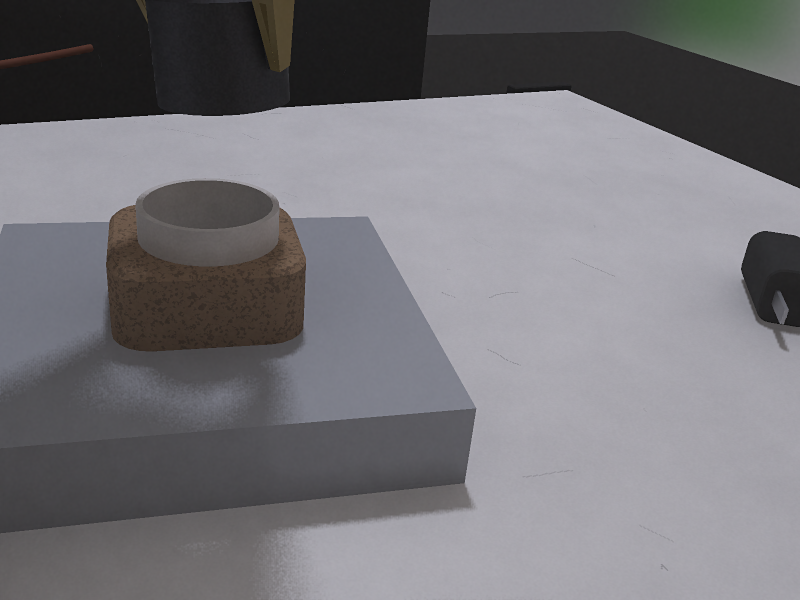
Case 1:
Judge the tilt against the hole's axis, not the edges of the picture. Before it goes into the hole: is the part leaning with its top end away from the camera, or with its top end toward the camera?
away
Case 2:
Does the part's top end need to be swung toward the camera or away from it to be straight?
The top end needs to be swung toward the camera.
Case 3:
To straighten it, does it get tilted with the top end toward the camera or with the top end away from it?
Top toward
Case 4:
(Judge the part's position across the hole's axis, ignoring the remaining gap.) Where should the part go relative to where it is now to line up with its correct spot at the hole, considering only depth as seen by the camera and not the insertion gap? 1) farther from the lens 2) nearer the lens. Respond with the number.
2
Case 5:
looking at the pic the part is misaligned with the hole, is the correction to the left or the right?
to the left
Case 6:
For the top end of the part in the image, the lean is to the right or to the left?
left
